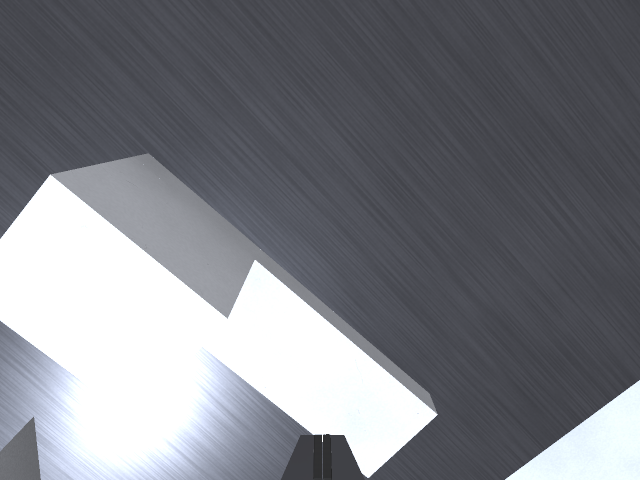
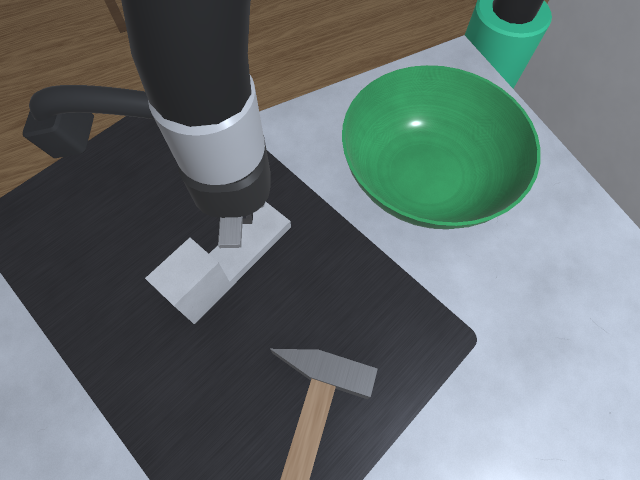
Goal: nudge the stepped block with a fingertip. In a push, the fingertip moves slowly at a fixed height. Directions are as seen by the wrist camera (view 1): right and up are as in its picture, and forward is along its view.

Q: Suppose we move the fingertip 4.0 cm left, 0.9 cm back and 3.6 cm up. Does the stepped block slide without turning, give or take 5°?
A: Yes.

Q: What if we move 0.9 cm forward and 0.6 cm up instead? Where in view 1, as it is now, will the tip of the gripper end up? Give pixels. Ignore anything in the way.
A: (322, 422)

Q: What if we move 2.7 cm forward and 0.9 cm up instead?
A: (322, 389)

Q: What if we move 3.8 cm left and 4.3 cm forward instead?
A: (209, 401)

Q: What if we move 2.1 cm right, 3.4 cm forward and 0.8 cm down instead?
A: (389, 436)

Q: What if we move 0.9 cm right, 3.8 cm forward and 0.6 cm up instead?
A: (350, 387)

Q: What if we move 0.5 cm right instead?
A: (342, 458)
